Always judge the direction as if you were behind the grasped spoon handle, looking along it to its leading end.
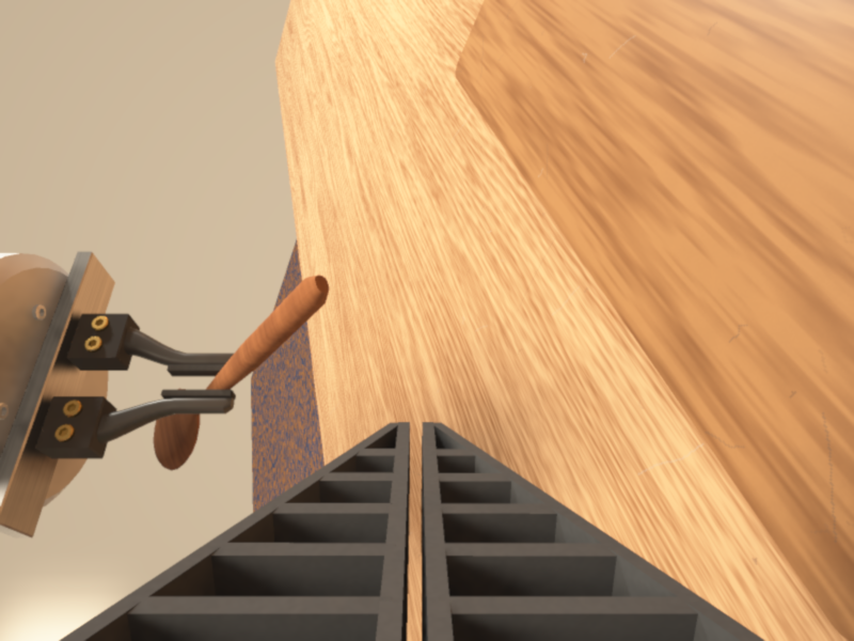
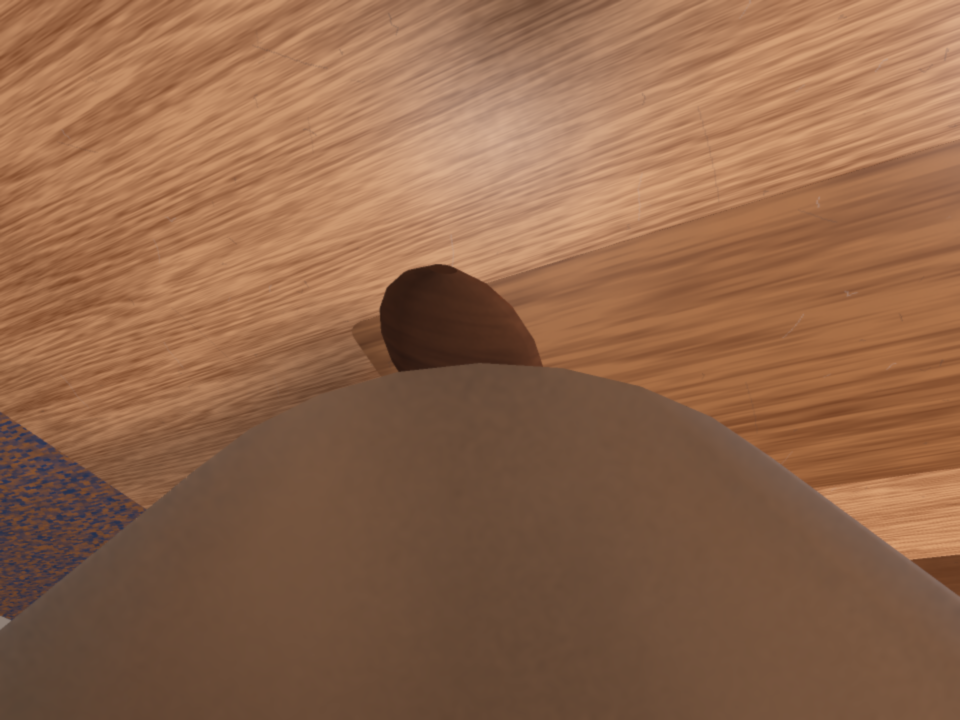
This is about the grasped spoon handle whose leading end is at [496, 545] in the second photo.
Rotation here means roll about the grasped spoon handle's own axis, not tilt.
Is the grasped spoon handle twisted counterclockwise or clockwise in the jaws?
clockwise
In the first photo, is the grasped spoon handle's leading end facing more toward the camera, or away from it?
toward
